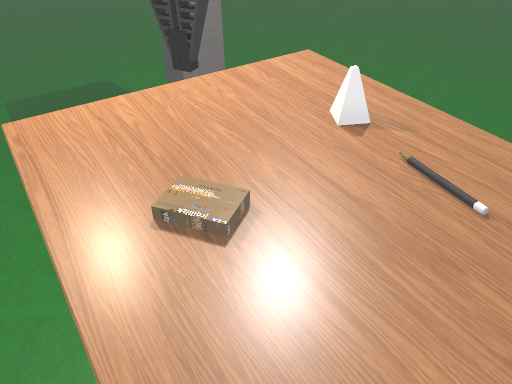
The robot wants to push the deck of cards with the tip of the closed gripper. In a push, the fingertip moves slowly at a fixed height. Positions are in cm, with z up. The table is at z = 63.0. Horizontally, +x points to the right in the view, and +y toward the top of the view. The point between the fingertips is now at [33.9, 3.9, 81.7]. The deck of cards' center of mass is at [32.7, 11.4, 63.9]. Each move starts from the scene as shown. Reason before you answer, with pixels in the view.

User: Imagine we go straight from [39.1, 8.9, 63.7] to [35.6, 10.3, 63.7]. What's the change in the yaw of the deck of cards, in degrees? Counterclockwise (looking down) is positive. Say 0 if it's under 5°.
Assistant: Center of mass: [202, 204]
Path: [262, 219] to [228, 211]
The line of the push goes through the center of mass.
That leaves almost no lever to turn it.
Answer: 0

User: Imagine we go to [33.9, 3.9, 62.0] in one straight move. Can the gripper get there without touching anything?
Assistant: Path of the gripper's tip: [185, 68] to [208, 266]
Height above the table: 18.7 cm to -1.0 cm
After 18.8 cm, a finger hits the table at [209, 255].
Answer: No.

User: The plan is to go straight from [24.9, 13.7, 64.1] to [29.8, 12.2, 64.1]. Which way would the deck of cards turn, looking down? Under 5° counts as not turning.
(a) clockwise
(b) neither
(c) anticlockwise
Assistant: Center of mass: [202, 204]
Path: [132, 190] to [174, 198]
Looking along the push, its line passes 0.1 cm right of the center of mass.
That leaves almost no lever to turn it.
Answer: b

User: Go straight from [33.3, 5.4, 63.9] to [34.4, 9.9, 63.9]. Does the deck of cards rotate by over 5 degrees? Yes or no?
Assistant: Center of mass: [202, 204]
Path: [202, 241] to [217, 212]
Looking along the push, its line passes 2.0 cm right of the center of mass.
Pushing on the right turns it counterclockwise.
Answer: Yes

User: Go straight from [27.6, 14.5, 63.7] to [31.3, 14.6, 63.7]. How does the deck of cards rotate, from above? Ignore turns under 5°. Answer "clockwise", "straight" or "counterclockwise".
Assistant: Center of mass: [202, 204]
Path: [159, 189] to [192, 188]
Looking along the push, its line passes 3.2 cm left of the center of mass.
Pushing on the left turns it clockwise.
Answer: clockwise

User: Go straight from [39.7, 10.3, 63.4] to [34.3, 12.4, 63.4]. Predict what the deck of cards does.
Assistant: Center of mass: [202, 204]
Path: [267, 212] to [217, 201]
Looking along the push, its line passes 1.5 cm right of the center of mass.
Pushing on the right turns it counterclockwise.
Answer: It slides, and turns counterclockwise by about 20° (seen from above).

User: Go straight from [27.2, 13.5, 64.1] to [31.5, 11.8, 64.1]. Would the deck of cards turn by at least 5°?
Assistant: Center of mass: [202, 204]
Path: [153, 192] to [190, 200]
Looking along the push, its line passes 0.1 cm right of the center of mass.
That leaves almost no lever to turn it.
Answer: No.
